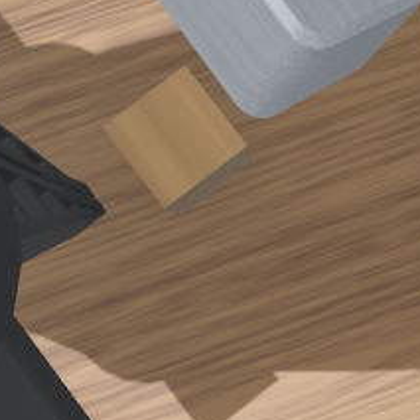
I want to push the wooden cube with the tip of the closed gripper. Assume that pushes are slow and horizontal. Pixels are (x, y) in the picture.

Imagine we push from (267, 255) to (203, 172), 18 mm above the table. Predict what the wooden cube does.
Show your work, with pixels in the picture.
In the picture, it goes mostly up.
The center of mass is at (182, 145).
The push's line passes through the center of mass.
Pushing up, through the center of mass, slides it with almost no turn.
Answer: It slides along with almost no turn.
